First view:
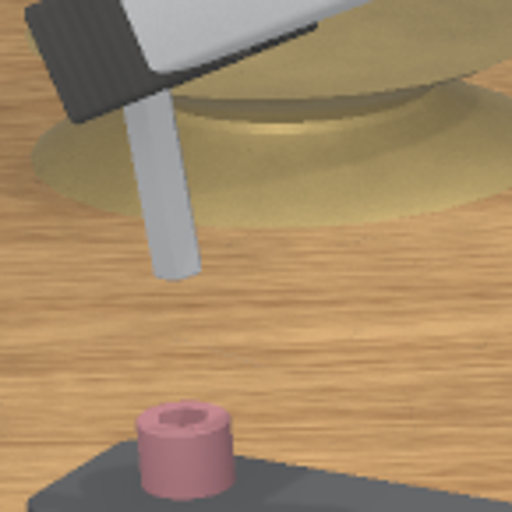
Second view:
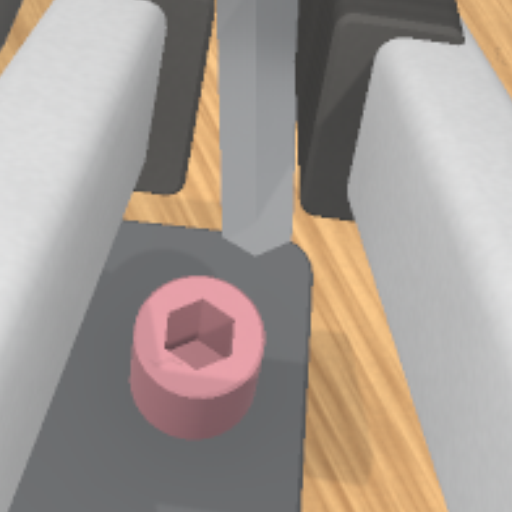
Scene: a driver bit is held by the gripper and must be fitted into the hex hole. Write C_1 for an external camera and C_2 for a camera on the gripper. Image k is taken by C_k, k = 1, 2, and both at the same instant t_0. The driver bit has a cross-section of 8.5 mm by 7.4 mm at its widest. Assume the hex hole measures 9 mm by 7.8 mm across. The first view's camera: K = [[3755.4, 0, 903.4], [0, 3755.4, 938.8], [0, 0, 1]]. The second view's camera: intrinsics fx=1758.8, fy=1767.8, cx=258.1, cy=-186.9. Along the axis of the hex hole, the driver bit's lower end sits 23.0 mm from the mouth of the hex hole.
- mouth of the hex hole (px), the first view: [183, 417]
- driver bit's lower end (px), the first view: [178, 272]
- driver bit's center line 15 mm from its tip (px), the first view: [162, 184]
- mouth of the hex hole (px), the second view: [199, 333]
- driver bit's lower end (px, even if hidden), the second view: [258, 224]
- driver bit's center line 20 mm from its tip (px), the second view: [258, 110]
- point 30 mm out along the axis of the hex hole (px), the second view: [220, 196]
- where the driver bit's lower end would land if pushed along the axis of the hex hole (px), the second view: [239, 326]
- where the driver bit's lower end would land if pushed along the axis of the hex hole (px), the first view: [190, 406]

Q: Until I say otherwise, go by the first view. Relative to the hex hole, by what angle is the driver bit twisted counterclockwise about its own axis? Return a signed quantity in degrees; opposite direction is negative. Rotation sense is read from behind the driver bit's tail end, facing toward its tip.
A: 0

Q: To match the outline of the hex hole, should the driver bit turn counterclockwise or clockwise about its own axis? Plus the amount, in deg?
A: 0 degrees

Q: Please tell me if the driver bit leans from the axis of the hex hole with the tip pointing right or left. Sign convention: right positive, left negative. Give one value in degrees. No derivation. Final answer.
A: 5

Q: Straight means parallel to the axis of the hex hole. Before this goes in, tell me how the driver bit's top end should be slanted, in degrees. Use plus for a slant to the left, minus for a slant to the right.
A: -5°

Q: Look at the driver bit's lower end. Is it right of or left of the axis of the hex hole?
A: right

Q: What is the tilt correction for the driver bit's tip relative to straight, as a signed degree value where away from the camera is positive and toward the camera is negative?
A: -3°

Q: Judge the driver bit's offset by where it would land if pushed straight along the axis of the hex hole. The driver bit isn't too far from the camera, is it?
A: Yes, it is.

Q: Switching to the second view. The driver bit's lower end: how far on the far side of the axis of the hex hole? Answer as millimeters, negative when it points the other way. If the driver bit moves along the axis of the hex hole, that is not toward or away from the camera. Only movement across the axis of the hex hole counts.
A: 2

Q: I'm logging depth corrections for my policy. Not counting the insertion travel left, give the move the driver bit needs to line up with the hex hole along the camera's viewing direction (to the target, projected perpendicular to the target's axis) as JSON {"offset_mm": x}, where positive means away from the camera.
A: {"offset_mm": -2}
